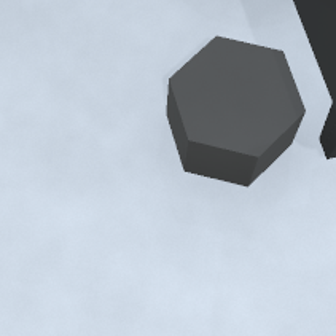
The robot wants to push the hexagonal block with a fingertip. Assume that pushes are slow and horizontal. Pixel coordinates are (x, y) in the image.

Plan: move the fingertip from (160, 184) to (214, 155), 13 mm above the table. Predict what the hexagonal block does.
It slides, and turns counterclockwise by about 10° (seen from above).
